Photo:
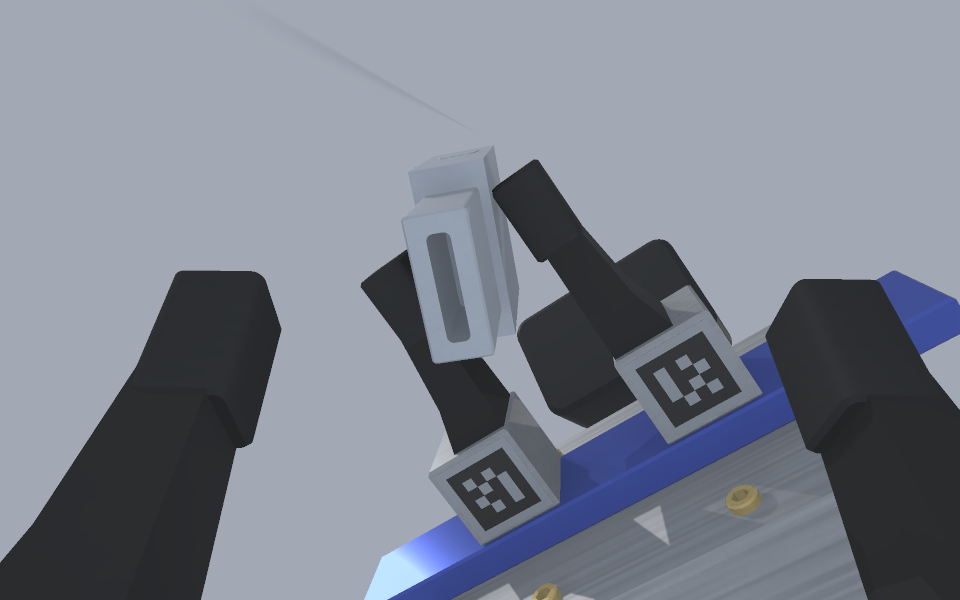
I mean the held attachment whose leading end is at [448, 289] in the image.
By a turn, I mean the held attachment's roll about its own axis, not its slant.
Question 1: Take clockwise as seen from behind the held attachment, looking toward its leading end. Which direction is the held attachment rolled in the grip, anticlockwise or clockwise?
Anticlockwise
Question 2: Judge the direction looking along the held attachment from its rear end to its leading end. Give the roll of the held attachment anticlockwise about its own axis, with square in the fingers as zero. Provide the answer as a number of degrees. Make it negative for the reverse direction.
25
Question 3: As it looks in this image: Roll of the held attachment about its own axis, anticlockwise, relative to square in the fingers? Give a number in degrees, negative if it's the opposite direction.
-25
